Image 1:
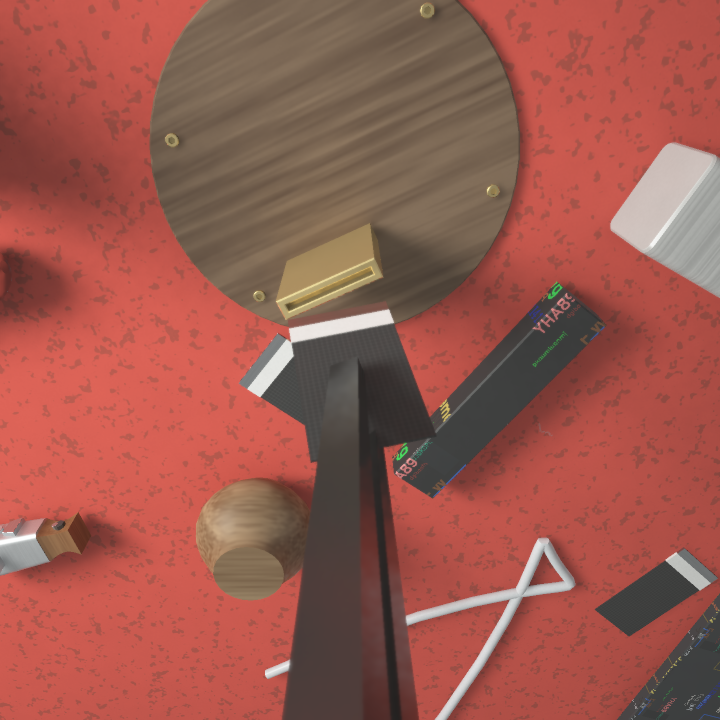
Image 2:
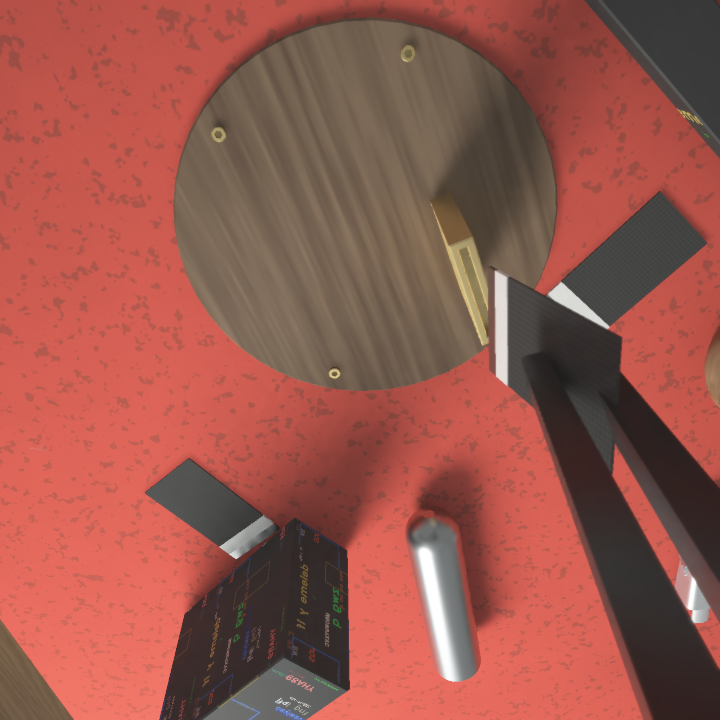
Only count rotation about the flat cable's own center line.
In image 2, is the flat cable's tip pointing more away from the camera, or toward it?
away
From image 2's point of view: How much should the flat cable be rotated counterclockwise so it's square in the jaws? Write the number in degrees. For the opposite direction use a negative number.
12.0
